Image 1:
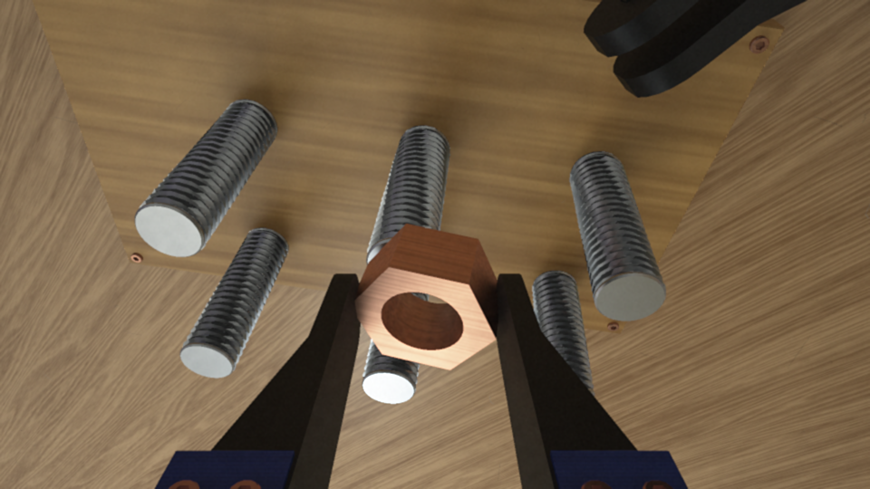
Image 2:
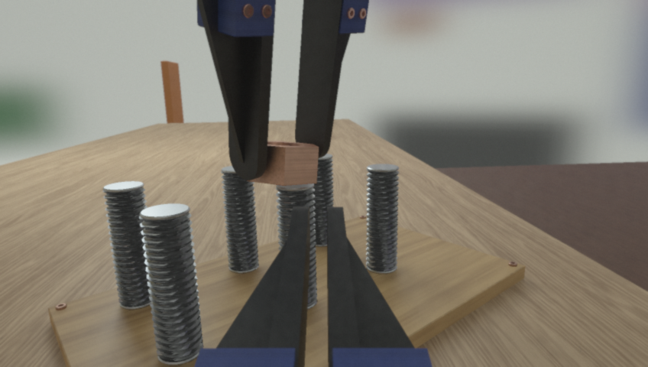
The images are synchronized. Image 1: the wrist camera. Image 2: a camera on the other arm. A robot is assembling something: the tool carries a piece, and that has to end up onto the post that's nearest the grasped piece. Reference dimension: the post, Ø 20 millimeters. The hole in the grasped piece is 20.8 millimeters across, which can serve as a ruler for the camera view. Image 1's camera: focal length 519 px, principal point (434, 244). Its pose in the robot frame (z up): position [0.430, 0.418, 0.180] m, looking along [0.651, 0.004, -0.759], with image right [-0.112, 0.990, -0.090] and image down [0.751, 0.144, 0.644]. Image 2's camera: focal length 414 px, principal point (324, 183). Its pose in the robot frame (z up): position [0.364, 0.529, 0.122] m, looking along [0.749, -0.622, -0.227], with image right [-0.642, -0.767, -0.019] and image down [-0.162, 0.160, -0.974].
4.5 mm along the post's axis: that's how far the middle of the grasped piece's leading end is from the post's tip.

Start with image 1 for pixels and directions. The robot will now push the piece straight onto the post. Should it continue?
No. Swing the piece's back end 6° right, pivoting on its leading end. Move the piece 10.0 mm left and 2.7 mm farther from the camera. Then push it straight on.

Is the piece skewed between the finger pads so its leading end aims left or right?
right

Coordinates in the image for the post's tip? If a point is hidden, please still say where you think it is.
(399, 266)

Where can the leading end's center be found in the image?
(435, 276)

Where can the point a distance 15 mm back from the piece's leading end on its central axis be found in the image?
(423, 316)

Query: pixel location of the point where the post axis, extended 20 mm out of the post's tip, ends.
(388, 320)

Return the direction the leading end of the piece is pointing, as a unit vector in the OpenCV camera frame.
[0.19, -0.62, 0.76]

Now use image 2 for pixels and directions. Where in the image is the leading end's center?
(280, 179)

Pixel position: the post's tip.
(295, 184)

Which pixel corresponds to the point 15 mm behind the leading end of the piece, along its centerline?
(282, 148)

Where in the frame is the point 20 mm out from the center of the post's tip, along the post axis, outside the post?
(293, 144)

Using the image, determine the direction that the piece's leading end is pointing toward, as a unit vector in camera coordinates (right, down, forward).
[-0.06, 0.98, 0.16]

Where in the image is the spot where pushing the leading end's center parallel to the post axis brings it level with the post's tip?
(281, 188)

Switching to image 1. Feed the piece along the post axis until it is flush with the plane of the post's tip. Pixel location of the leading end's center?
(436, 264)

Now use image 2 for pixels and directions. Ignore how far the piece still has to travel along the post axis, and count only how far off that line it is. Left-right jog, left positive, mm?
-6.9 mm

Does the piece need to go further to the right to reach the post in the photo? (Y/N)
Y
